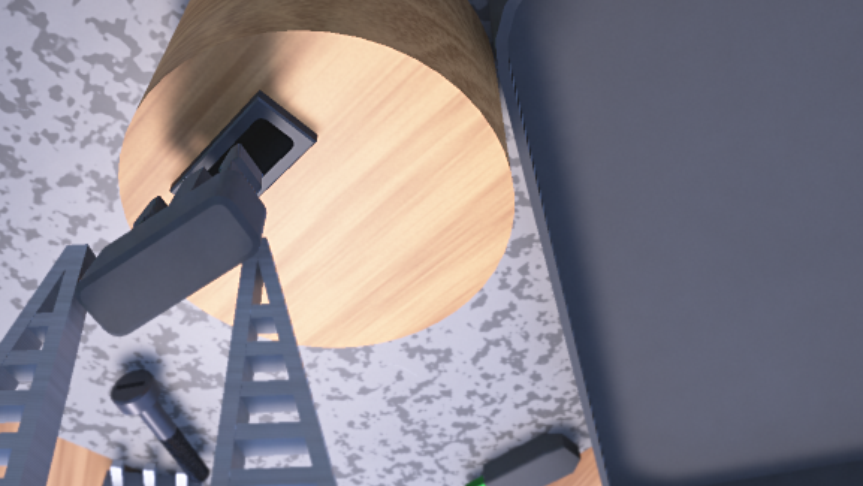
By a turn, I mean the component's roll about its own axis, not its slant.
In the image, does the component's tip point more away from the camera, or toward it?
Away

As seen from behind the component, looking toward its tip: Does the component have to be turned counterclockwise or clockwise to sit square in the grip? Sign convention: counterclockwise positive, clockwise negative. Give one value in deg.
-28
